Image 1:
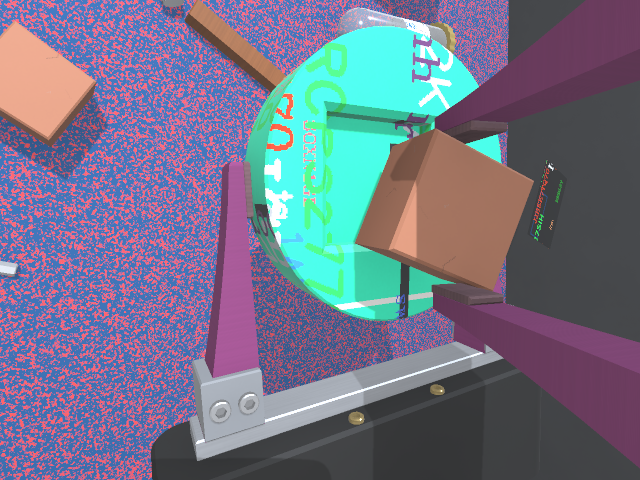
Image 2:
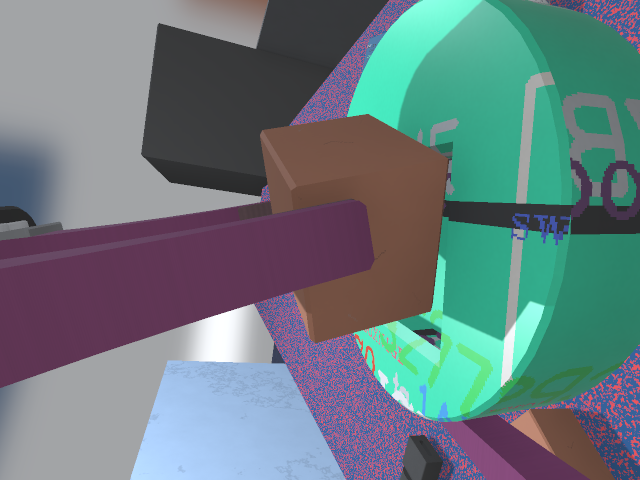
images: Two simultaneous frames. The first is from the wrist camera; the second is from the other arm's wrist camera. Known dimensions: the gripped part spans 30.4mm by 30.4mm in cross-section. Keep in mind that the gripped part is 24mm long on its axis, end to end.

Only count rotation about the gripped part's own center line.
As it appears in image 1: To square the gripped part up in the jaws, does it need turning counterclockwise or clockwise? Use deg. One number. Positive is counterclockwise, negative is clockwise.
23
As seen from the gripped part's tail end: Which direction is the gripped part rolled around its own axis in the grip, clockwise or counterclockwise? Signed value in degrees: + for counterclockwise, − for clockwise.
-23
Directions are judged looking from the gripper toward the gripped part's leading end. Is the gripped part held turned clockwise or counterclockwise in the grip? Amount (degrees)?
23° clockwise
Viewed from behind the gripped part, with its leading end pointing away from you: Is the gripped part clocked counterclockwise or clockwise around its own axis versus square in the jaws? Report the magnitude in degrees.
23° clockwise
